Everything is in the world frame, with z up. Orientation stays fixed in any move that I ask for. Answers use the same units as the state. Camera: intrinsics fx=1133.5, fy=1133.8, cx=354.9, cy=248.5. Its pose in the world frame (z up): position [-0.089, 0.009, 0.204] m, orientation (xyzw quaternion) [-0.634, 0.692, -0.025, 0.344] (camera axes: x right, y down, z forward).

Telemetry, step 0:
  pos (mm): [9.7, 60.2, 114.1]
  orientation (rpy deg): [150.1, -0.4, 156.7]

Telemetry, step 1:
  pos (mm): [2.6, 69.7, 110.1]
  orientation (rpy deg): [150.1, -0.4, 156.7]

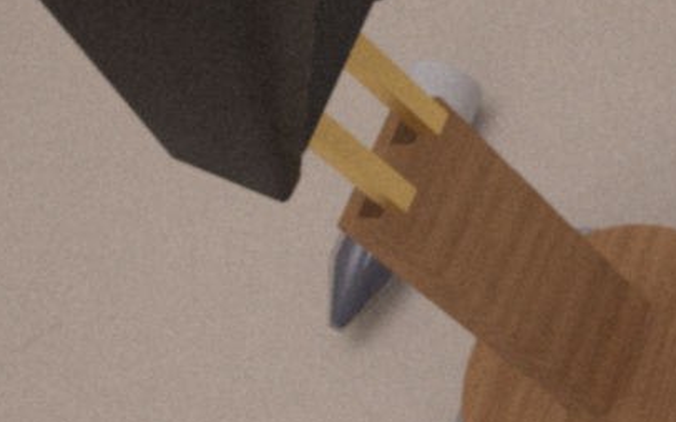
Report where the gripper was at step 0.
[9.7, 60.2, 114.1]
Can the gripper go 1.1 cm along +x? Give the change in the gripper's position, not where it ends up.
[11.0, 0.0, 0.0]
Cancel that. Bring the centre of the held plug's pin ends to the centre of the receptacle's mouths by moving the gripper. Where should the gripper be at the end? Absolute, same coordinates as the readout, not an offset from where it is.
[5.4, 75.0, 108.2]
